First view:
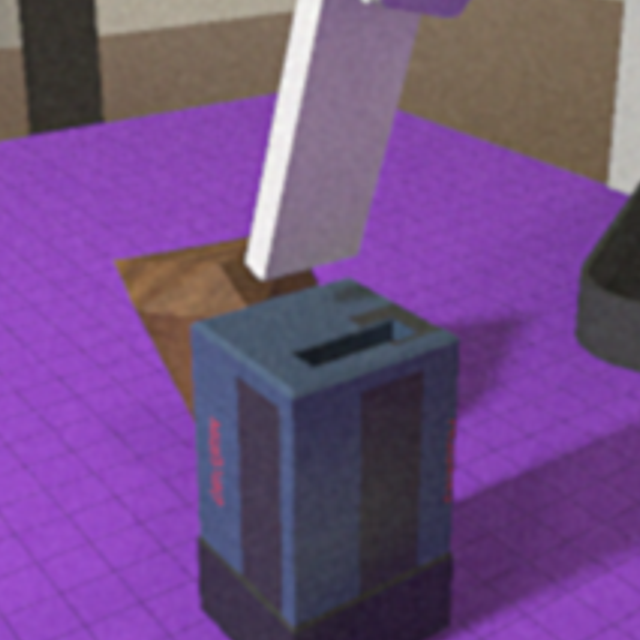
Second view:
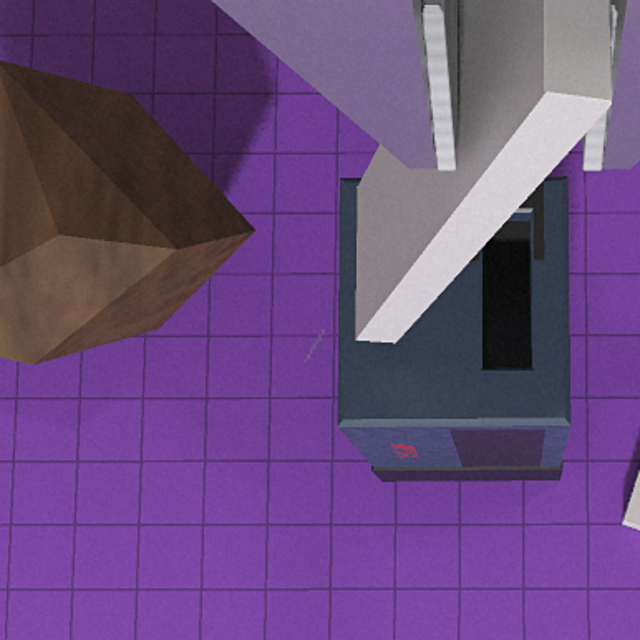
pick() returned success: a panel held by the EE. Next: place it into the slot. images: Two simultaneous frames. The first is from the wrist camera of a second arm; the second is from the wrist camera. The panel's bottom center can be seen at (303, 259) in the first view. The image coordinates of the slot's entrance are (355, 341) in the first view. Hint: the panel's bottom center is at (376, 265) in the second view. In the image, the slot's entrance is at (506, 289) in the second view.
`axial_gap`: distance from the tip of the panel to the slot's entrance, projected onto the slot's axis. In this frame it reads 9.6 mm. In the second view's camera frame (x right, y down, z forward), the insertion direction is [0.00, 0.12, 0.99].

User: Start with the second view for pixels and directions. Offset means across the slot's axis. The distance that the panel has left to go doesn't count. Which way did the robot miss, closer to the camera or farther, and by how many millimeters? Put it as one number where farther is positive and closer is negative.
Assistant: +4.8 mm

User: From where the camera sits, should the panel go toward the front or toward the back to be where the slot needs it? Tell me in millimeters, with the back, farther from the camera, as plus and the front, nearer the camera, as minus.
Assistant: -4.8 mm

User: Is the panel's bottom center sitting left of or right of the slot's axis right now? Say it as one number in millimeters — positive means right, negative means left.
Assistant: -17.7

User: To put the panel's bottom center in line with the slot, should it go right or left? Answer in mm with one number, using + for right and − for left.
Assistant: 17.7

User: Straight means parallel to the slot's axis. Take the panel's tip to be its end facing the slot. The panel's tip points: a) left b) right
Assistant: a

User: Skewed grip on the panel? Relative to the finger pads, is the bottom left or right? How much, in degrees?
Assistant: Left, 18 degrees
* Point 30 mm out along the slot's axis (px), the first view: (357, 187)
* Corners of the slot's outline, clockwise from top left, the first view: (290, 351), (393, 317), (417, 331), (313, 366)
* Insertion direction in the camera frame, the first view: [-0.01, 0.94, 0.35]
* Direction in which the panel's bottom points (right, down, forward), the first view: [-0.21, 0.81, 0.55]
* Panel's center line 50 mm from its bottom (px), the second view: (470, 125)
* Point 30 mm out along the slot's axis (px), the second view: (504, 225)
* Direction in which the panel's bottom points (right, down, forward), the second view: [-0.30, 0.13, 0.94]
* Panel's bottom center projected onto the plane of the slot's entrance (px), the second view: (383, 283)
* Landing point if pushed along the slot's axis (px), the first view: (303, 305)

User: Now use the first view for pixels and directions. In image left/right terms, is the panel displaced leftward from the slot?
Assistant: Yes

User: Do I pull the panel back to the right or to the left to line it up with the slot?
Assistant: right

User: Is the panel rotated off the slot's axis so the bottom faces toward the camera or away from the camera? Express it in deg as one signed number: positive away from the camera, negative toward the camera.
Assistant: 14

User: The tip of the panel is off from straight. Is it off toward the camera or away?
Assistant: away
